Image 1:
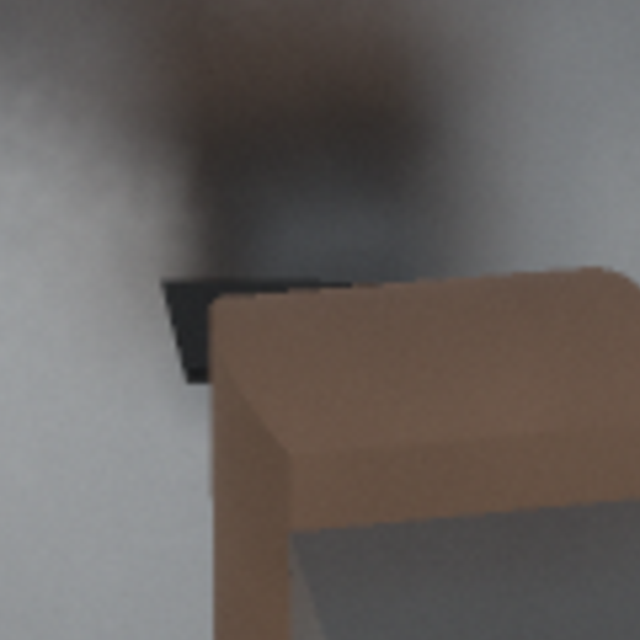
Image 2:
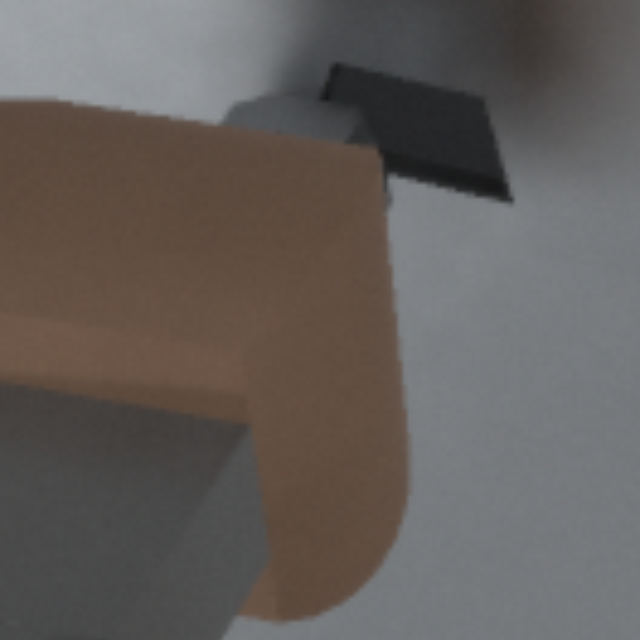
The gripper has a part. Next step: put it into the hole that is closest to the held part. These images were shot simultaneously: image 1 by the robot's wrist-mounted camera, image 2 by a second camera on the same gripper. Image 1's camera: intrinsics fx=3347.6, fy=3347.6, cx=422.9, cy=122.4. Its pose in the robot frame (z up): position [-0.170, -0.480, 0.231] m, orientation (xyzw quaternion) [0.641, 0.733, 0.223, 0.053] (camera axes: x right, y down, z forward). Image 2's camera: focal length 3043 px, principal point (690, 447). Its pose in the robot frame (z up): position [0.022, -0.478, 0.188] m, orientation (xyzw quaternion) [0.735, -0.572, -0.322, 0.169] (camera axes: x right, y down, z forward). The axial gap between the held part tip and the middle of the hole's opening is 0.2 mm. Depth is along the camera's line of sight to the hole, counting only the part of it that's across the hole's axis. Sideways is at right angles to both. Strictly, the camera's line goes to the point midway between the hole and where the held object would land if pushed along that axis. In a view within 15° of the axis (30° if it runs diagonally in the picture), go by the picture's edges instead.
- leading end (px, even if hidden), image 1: (354, 317)
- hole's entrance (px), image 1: (264, 333)
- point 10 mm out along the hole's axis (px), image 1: (293, 411)
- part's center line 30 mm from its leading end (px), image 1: (463, 573)
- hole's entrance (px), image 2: (406, 129)
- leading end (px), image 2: (317, 126)
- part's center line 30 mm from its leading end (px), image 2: (97, 443)
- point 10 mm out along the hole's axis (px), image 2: (343, 227)
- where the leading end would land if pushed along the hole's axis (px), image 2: (318, 125)
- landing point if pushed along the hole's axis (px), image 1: (353, 316)
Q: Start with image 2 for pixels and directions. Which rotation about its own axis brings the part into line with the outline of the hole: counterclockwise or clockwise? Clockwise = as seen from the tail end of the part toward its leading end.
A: clockwise
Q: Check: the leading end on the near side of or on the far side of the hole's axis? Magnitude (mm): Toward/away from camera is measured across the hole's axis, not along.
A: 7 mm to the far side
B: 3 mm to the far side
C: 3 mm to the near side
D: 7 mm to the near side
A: B
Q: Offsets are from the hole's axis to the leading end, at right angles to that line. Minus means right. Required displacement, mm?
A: -4 mm
